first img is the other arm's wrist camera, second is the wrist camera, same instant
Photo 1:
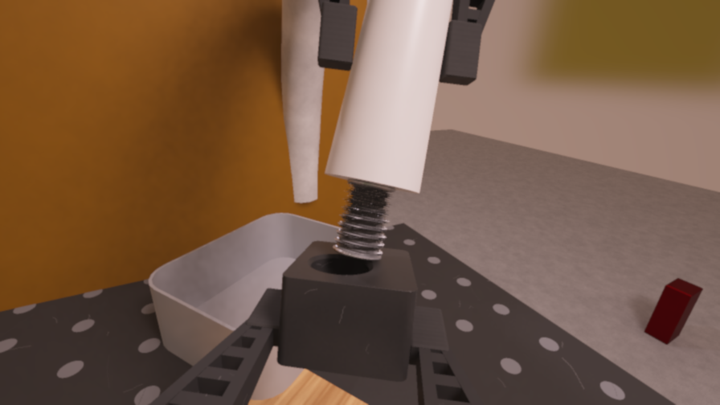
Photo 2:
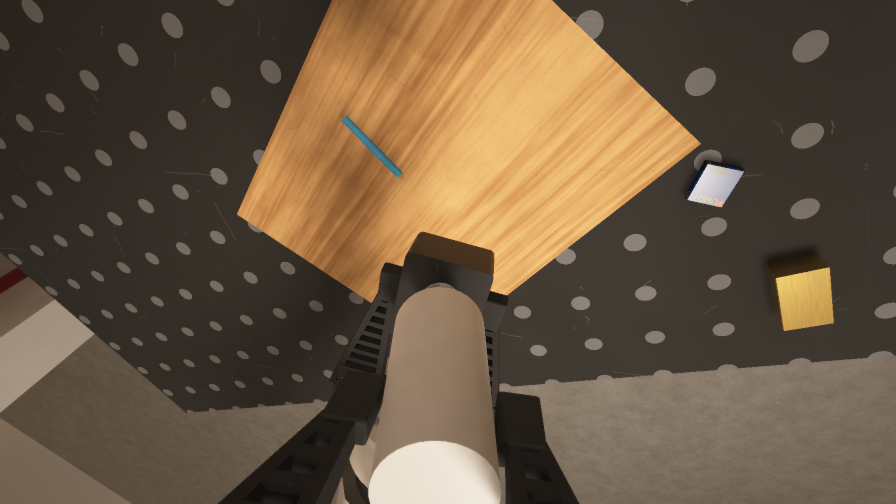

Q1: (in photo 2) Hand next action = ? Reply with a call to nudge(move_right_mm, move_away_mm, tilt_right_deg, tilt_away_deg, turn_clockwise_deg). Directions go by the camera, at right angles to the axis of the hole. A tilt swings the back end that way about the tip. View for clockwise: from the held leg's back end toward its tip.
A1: nudge(-3.7, 7.7, -6, 6, 0)
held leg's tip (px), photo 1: [356, 253]
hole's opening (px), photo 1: [340, 263]
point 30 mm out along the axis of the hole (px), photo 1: [349, 160]
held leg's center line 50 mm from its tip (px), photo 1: [390, 96]
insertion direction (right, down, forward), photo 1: [-0.09, 0.99, 0.12]
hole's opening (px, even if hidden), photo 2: [426, 312]
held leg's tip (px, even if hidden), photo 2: [440, 300]
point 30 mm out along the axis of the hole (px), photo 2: [411, 358]
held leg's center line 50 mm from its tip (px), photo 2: [438, 377]
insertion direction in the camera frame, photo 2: [0.12, -0.37, 0.92]
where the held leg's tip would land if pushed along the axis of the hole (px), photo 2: [440, 299]
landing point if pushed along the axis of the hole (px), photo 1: [356, 257]

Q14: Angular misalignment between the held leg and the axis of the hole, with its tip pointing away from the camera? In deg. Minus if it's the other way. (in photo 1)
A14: -5.6

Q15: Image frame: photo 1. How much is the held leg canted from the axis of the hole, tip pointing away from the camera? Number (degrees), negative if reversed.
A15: -5.6
